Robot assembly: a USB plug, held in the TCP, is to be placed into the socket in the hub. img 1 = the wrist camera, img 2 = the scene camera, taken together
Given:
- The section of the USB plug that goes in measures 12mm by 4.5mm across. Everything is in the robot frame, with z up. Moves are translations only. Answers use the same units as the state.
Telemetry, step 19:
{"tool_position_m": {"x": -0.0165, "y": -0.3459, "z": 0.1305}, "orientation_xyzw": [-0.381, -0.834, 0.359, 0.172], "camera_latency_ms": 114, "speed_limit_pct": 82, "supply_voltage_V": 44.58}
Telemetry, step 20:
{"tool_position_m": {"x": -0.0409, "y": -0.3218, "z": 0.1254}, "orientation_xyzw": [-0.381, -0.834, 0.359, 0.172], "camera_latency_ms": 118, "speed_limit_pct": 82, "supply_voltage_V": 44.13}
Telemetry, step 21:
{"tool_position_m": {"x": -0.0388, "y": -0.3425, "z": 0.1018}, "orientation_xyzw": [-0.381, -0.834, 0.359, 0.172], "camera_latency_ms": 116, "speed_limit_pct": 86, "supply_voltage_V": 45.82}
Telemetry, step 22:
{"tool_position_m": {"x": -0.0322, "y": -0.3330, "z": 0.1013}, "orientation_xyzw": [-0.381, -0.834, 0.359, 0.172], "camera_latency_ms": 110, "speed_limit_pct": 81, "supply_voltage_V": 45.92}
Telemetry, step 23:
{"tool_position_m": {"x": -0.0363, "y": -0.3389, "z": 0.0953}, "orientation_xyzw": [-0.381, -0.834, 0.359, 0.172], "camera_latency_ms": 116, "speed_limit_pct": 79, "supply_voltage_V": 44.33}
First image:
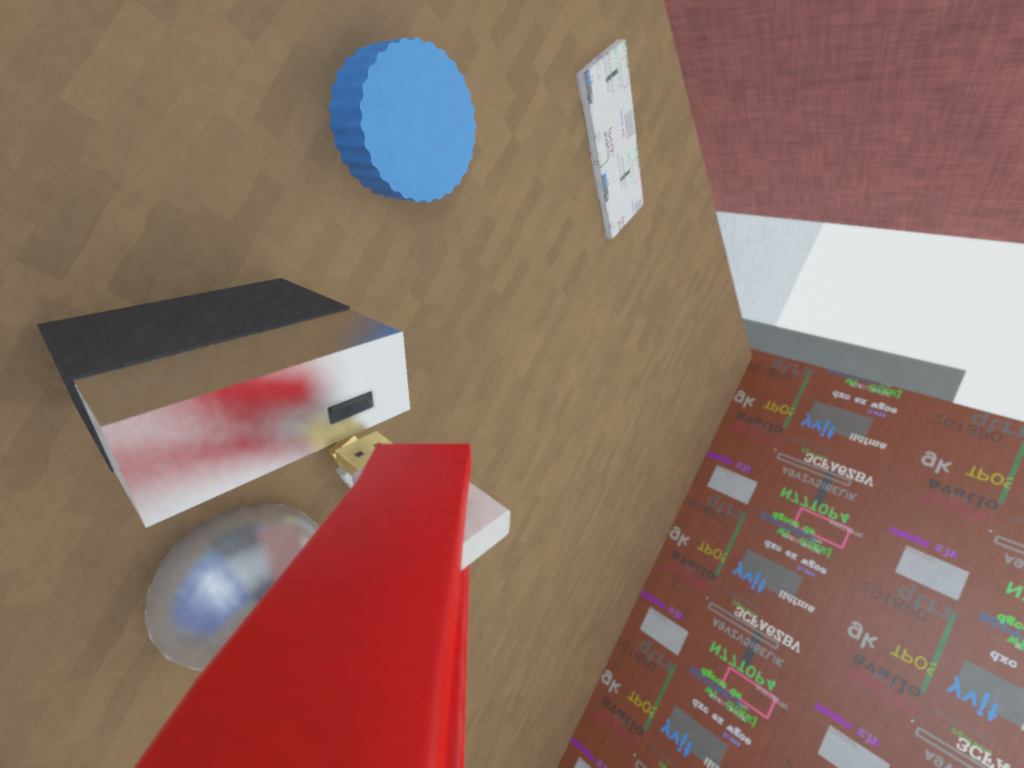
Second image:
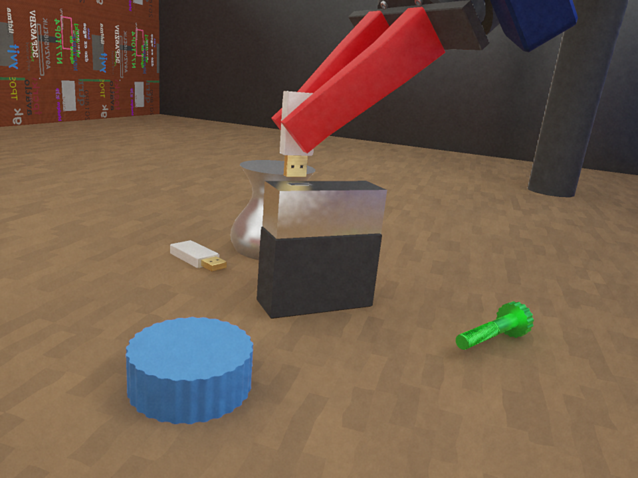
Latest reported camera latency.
116 ms
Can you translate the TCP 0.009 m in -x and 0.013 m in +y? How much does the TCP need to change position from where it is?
{"x": -0.0090, "y": 0.0130, "z": 0.0000}
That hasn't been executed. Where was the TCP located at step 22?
{"x": -0.0322, "y": -0.3330, "z": 0.1013}
